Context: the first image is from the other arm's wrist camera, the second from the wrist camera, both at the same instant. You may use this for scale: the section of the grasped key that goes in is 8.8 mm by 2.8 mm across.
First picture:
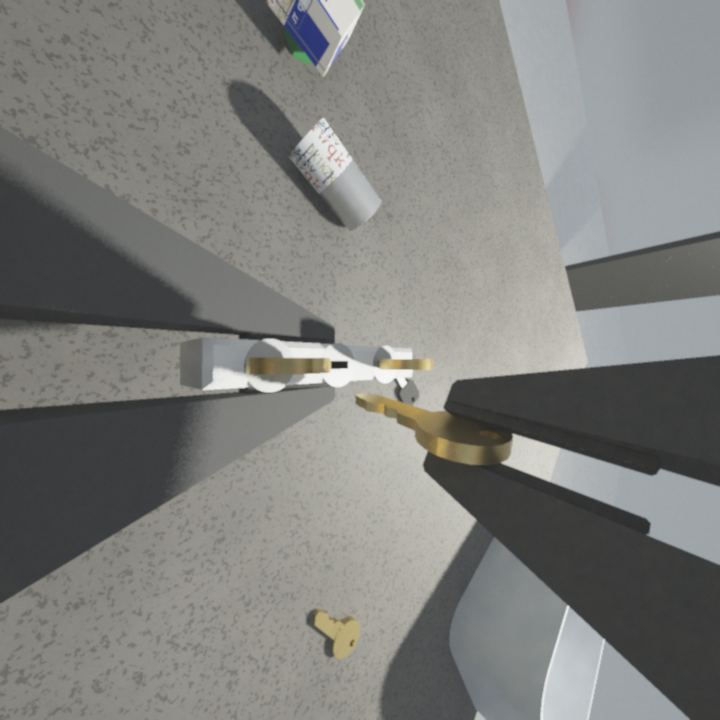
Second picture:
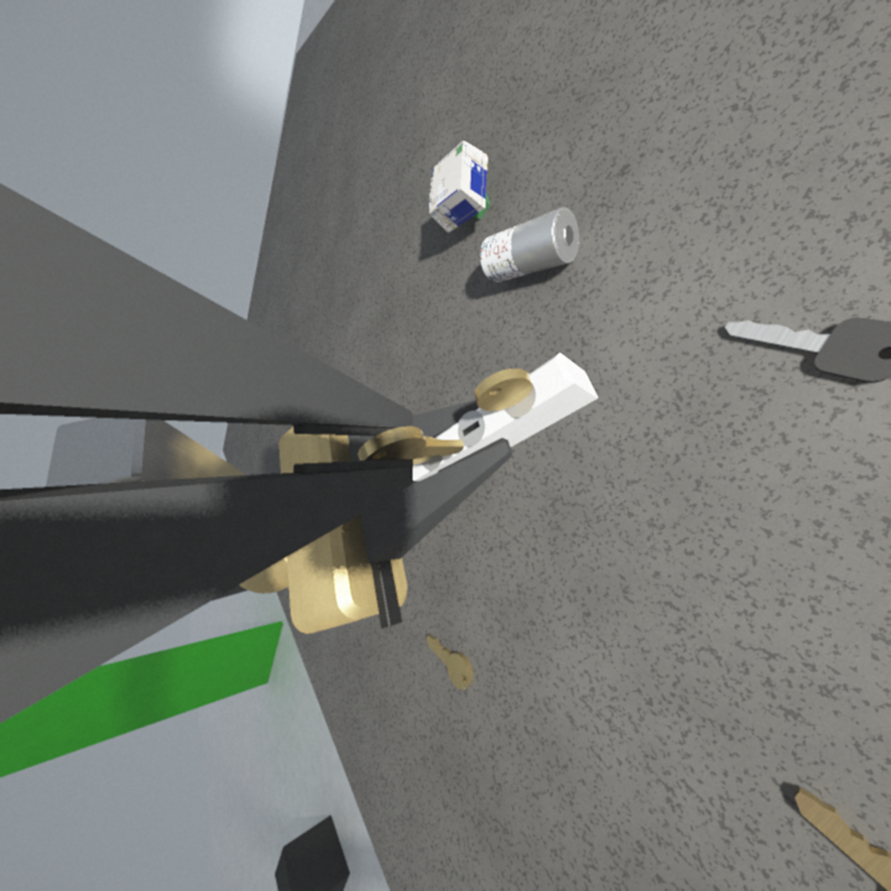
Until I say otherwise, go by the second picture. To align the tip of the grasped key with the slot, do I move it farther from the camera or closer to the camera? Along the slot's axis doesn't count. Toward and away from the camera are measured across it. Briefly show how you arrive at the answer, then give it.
The second picture: tip at (459, 448), slot at (471, 428)
The first picture: tip at (358, 398), slot at (338, 364)
Let g be the gap along the axis, d the offset away from the second picture's camera, and s the offset downward in the second picture
s ≈ 8.7 mm
In the second picture it looks 2.3 mm out along the axis: 0.64 g + 0.77 d - 0.04 s = 2.3
In the first picture it looks 6.2 mm out along the axis: 0.63 g - 0.62 d - 0.47 s = 6.2
Solving: g = 10.8 mm, d = -5.6 mm
=> Farther

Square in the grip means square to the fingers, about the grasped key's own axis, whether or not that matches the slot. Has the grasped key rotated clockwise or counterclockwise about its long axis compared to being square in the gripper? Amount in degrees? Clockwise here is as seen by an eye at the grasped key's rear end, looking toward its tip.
Counterclockwise, 30°

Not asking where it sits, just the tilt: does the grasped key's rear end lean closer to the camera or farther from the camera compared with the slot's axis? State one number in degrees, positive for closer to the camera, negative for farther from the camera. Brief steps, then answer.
Tip at (459, 448)
30 mm back along its center line: (401, 449)
If it were straight, that would be at (397, 436)
The difference has a component of 5.8 px closer to the camera
At about 2.05 px/mm, that's 5.8 / 2.05 = 2.8 mm
Its rear end leans asin(2.8 / 30) = 5° that way, so its tip points farther from the camera
=> +5

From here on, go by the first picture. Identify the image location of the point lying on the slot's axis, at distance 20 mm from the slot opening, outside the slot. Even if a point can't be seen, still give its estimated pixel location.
(383, 364)

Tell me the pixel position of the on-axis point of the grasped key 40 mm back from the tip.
(490, 443)

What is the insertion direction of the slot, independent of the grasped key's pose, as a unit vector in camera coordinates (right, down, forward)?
[-0.70, 0.02, 0.71]

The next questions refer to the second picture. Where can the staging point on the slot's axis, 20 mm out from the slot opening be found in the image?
(437, 419)

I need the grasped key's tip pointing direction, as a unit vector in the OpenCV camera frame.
[0.61, 0.00, 0.79]

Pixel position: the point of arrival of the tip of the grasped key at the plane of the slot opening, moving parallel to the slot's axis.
(476, 451)

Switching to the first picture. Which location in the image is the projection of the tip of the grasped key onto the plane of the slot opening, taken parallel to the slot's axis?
(336, 395)
